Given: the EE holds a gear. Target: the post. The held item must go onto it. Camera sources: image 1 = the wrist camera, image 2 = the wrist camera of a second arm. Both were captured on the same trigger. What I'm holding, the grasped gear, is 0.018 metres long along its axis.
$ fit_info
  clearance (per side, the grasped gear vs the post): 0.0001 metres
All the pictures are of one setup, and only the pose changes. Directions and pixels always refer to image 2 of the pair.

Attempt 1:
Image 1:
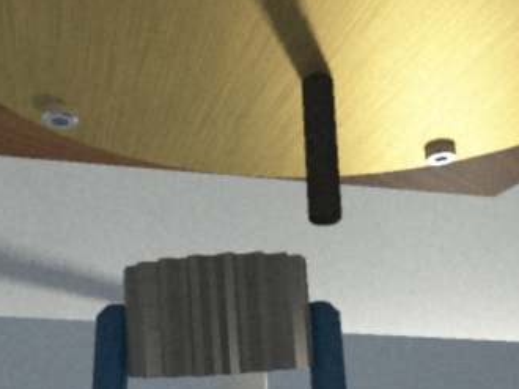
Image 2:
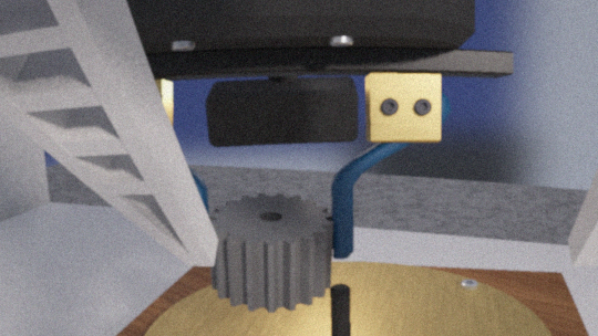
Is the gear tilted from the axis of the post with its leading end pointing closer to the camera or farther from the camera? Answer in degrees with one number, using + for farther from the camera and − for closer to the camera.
8
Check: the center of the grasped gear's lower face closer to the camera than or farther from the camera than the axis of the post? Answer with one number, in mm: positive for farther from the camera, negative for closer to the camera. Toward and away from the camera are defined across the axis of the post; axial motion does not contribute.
-7
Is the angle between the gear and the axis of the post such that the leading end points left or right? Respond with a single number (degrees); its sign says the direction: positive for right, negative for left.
-3
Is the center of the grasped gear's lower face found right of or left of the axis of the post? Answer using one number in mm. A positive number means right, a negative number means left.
-18
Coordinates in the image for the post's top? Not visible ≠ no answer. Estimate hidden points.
(340, 286)
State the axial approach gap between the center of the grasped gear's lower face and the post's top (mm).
5 mm

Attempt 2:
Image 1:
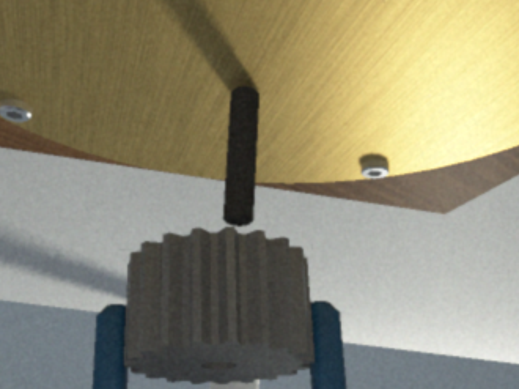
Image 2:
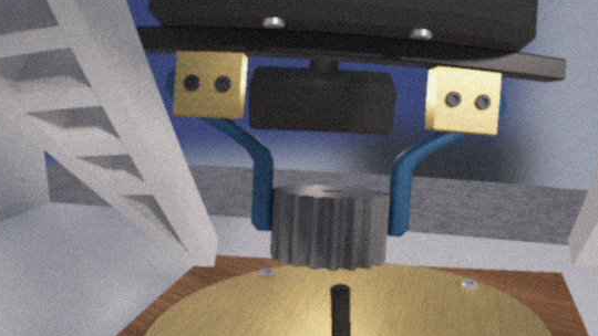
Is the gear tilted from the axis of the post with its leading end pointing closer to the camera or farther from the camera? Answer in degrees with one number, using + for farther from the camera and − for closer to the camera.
-7
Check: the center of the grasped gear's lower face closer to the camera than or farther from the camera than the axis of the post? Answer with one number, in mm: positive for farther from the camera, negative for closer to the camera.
1
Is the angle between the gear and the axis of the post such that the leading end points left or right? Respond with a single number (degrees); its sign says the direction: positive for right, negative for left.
-4
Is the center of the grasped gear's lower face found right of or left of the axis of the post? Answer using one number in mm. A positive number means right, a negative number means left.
-3
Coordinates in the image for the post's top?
(340, 286)
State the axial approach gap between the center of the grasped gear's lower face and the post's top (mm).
8 mm

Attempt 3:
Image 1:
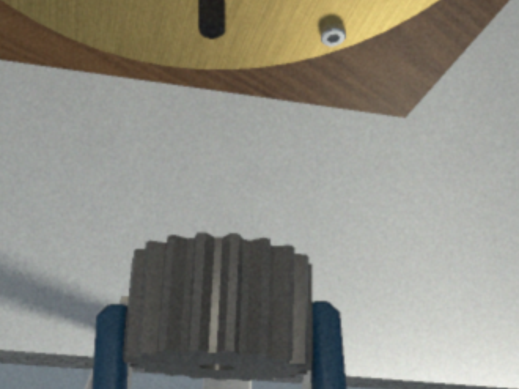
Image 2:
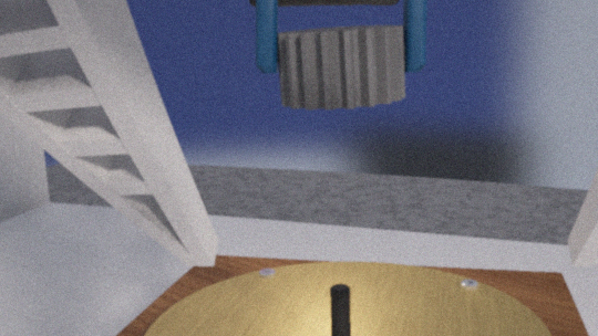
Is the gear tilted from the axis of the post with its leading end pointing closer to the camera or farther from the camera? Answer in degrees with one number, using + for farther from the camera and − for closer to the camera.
4
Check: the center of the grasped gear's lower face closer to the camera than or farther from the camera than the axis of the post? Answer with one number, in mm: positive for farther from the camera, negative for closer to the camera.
0
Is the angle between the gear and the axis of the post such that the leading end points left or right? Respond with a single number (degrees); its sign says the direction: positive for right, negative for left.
3
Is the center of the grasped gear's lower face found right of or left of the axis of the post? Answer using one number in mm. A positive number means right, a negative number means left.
1
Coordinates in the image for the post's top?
(340, 286)
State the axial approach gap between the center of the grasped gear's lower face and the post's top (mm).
51 mm
